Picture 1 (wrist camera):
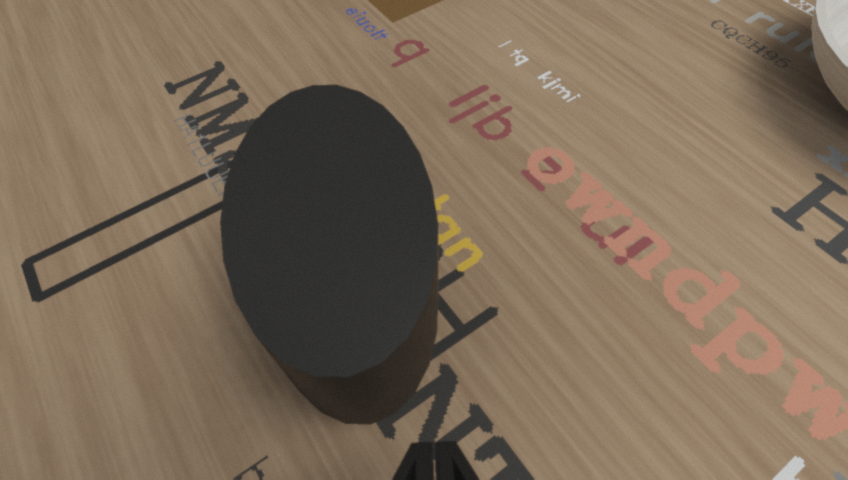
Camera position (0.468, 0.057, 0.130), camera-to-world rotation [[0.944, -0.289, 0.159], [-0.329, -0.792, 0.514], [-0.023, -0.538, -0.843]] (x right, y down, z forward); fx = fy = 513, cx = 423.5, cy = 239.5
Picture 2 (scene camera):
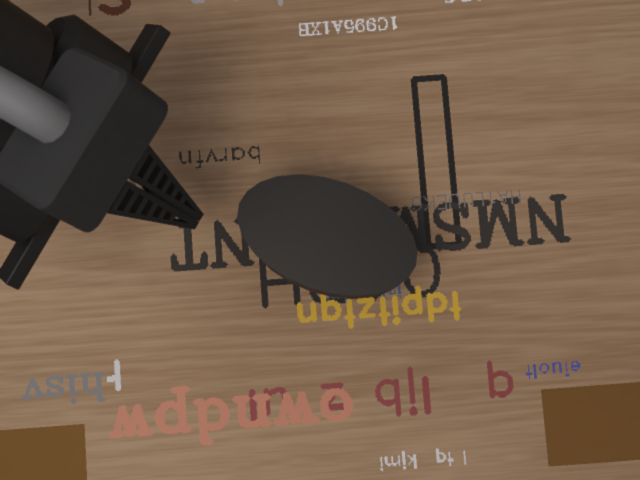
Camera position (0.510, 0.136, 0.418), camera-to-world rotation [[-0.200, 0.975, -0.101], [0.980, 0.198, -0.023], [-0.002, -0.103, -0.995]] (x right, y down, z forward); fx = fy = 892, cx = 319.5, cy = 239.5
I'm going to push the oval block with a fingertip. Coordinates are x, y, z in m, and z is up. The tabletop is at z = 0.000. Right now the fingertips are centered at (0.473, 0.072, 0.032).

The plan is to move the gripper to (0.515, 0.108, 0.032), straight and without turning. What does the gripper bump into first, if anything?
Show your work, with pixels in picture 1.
Path of the gripper's tip: (434, 462) to (554, 235)
Height above the table: 0.032 m to 0.032 m
Nothing is in the way.
Answer: Nothing
